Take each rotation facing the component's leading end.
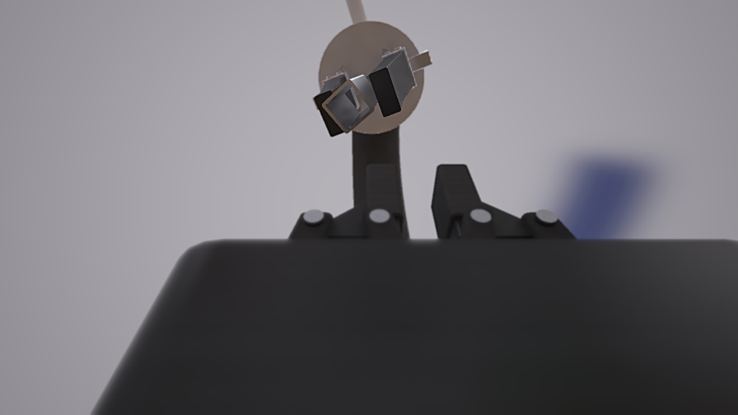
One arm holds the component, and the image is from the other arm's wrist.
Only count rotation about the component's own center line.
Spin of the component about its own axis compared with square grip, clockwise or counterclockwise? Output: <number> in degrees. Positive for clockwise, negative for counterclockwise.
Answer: -20

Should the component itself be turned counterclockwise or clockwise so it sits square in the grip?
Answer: clockwise
